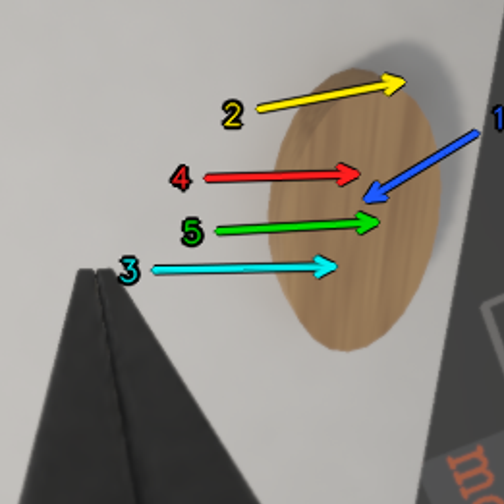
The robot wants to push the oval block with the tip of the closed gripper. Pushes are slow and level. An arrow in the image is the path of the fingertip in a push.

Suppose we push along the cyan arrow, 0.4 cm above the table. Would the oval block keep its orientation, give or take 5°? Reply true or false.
false
